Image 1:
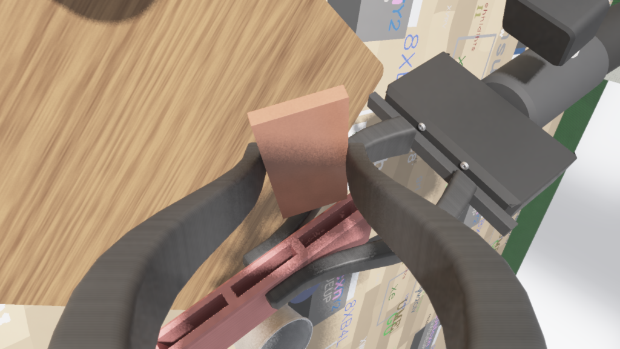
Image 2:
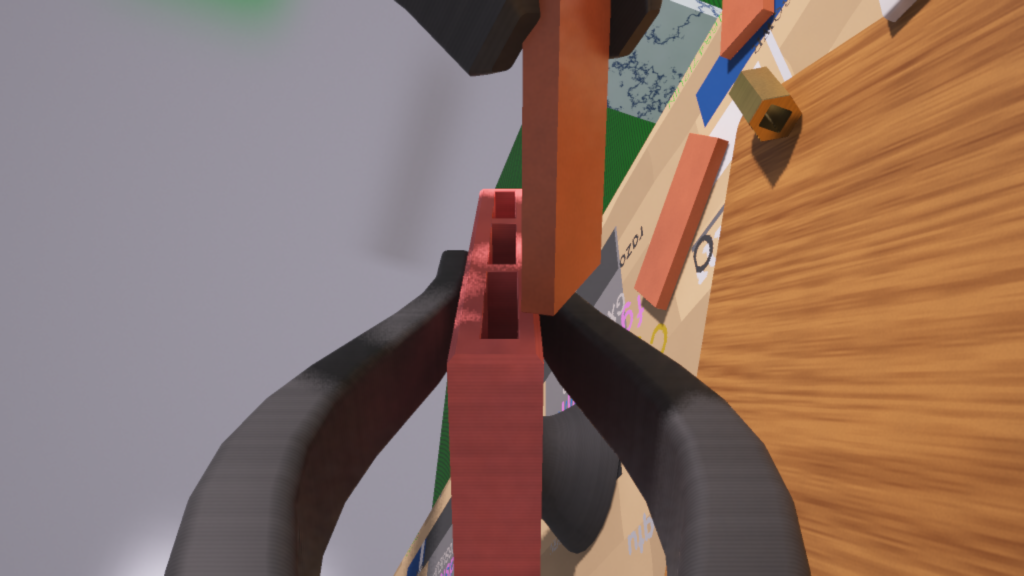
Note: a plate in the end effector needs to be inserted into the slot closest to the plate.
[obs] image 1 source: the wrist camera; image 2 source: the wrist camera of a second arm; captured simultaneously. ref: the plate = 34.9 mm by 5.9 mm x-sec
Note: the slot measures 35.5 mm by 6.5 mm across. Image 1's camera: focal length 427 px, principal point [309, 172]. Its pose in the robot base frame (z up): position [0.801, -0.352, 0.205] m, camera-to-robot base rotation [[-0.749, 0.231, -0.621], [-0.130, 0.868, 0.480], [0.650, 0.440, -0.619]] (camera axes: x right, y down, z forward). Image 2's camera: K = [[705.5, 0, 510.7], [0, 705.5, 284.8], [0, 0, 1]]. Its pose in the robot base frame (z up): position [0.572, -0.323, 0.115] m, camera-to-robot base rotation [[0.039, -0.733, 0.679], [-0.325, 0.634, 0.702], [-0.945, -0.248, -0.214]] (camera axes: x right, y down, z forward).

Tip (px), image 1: [313, 204]
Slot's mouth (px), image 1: [329, 222]
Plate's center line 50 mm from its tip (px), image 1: [306, 156]
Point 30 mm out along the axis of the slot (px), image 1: [329, 197]
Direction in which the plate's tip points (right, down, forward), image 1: [0.07, 0.46, 0.89]
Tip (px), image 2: [565, 285]
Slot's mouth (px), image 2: [501, 300]
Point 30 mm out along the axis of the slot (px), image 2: [500, 143]
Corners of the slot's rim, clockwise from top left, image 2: [487, 271], [517, 271], [518, 338], [480, 338]
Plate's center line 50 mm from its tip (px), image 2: [572, 7]
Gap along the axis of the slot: 0.003 m
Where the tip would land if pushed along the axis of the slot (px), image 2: [564, 299]
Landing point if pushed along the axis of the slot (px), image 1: [313, 206]
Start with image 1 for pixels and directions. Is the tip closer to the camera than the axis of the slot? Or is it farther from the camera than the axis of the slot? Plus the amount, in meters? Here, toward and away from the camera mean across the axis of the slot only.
Farther, 0.010 m
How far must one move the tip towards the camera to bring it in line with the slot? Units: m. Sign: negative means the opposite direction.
0.010
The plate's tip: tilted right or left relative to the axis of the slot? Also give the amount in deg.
Right, 2 degrees
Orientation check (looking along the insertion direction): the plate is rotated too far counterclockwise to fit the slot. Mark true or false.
False
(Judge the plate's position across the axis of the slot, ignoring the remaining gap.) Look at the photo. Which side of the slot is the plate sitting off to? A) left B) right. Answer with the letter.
A
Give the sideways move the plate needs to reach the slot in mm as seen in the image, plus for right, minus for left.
+8 mm
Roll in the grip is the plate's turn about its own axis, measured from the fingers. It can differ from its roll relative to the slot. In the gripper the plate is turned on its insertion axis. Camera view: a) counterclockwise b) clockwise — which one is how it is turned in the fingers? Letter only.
a
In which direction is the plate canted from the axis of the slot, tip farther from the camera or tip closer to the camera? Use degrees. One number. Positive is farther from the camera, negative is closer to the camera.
2
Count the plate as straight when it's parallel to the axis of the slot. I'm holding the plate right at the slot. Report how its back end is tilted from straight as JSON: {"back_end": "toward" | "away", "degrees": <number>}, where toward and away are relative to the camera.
{"back_end": "toward", "degrees": 2}
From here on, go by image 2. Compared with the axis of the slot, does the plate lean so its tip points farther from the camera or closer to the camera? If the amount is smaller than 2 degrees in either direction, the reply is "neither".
Closer
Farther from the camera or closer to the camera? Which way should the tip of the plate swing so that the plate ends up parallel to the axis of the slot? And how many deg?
Farther, 3 degrees
